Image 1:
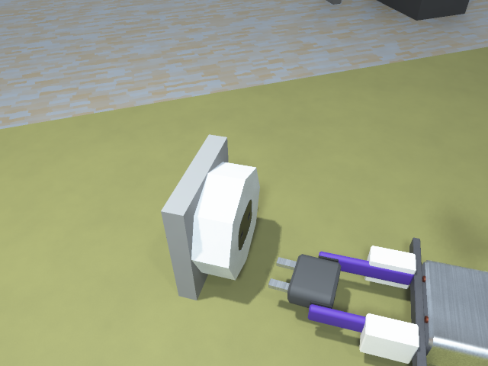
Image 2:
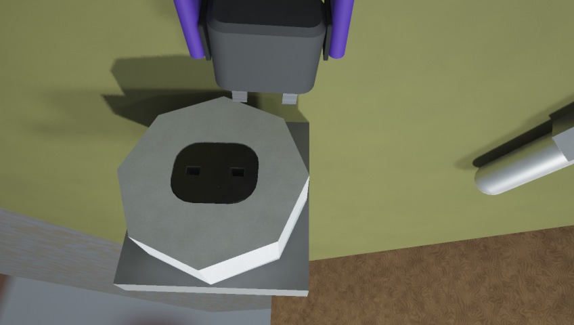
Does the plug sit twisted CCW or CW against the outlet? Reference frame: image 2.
It sits twisted 2° CCW.
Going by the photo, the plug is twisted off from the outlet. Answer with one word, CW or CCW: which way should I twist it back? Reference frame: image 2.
CW
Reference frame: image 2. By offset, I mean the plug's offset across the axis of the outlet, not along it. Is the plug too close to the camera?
No.
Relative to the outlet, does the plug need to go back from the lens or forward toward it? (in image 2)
Forward toward the lens, 14.2 mm.
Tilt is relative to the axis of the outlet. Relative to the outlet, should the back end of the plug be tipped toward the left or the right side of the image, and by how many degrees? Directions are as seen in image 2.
Toward the left side, 4 degrees
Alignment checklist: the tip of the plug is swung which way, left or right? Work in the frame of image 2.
left
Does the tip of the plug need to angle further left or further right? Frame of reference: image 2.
Further right
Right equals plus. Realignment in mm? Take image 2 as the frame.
-29.7 mm
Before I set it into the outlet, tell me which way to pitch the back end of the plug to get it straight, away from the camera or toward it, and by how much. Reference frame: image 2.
Away from the camera by 3°
